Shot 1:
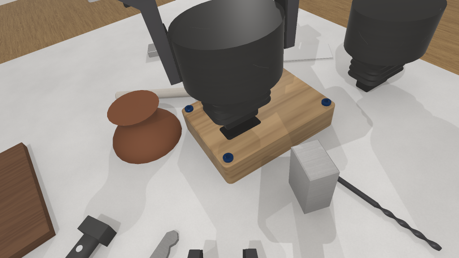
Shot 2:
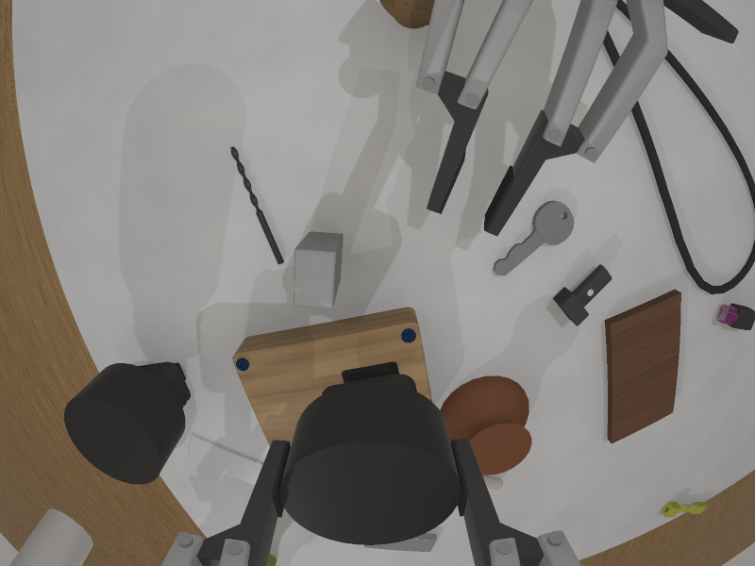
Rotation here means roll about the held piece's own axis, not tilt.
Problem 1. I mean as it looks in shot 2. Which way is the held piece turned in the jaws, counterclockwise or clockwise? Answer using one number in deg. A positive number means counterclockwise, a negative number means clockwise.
11.0
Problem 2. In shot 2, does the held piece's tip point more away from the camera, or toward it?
away
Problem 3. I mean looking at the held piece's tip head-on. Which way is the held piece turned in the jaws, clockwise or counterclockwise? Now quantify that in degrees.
11.0 degrees clockwise
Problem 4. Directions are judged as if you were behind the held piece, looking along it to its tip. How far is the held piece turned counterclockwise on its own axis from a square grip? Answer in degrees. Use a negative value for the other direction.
11.0
